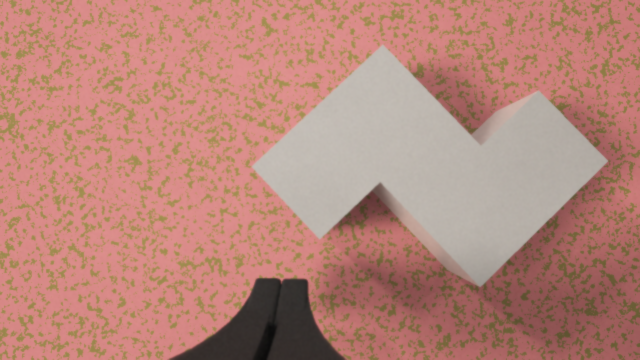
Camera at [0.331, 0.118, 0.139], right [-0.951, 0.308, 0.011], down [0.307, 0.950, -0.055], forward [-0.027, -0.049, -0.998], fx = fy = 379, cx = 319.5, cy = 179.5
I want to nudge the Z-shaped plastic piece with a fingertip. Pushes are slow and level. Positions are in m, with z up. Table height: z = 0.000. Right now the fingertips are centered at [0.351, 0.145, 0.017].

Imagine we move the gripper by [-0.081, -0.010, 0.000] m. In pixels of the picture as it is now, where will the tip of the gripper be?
[512, 192]

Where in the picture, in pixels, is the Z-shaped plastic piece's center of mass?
[418, 167]

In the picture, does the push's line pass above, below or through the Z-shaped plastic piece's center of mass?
Below it

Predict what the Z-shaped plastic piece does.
It slides, and turns counterclockwise by about 45° (seen from above).

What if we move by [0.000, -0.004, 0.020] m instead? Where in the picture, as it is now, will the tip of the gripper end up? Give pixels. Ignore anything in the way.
[270, 309]

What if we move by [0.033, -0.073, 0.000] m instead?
[116, 116]

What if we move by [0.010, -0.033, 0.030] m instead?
[187, 218]
